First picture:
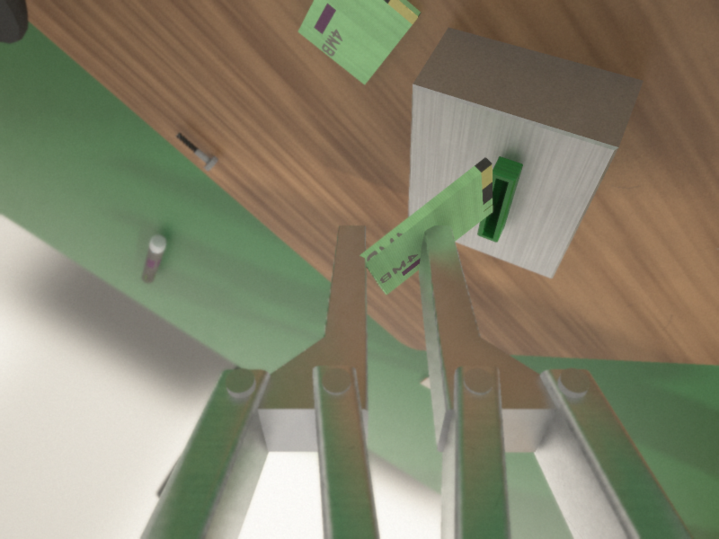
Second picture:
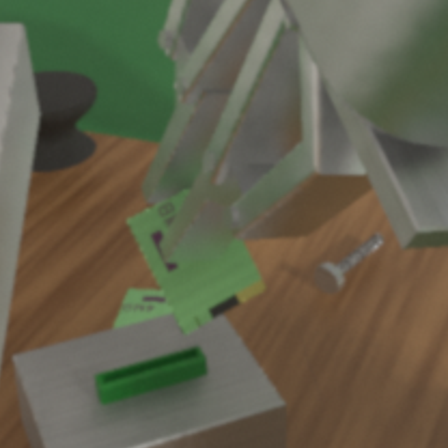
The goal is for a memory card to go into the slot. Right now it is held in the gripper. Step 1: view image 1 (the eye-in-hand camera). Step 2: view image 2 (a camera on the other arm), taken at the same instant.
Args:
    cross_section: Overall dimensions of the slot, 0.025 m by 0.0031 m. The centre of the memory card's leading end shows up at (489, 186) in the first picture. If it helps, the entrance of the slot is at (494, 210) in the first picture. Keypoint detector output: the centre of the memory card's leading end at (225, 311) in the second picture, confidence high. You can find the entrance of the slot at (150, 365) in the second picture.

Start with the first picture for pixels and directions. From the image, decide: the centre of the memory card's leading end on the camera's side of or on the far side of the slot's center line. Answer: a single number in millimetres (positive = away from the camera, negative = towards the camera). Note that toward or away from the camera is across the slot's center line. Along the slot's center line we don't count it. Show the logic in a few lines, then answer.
The first picture: leading end at (489, 186), slot at (494, 210)
The second picture: leading end at (225, 311), slot at (150, 365)
Let g be the gap along the axis, d the offset away from the first picture's camera, and s the offset to the right in the first picture
s ≈ -3.3 mm
In the first picture it looks -4.4 mm out along the axis: 0.81 g + 0.58 d + 0.01 s = -4.4
In the second picture it looks 19.8 mm across the axis (right is positive): -0.99 d + 0.15 s = 19.8
Solving: g = 9.3 mm, d = -20.5 mm
Final answer: -20.5
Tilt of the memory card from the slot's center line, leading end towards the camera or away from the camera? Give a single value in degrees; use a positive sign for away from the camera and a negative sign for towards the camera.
-20
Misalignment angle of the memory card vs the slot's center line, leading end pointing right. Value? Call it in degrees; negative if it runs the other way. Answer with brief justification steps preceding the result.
Leading end at (489, 186)
30 mm back along its center line: (380, 271)
If it were straight, that would be at (435, 299)
The difference has a component of 64.1 px left
At about 4.88 px/mm, that's 64.1 / 4.88 = 13.1 mm
Its tail end leans asin(13.1 / 30) = 26° that way, so its leading end points right
Final answer: 26
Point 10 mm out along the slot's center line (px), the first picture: (480, 240)
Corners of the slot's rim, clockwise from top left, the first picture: (495, 178), (508, 182), (492, 239), (482, 235)
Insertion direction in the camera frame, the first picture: [0.45, -0.79, 0.42]
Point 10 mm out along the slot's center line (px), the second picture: (148, 332)
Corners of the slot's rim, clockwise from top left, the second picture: (100, 375), (195, 348), (199, 355), (104, 383)
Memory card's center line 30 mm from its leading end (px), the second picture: (172, 205)
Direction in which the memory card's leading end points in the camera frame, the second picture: [0.44, 0.90, 0.02]
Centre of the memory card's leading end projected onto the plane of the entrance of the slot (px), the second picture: (226, 341)
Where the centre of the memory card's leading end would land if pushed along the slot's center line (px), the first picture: (504, 155)
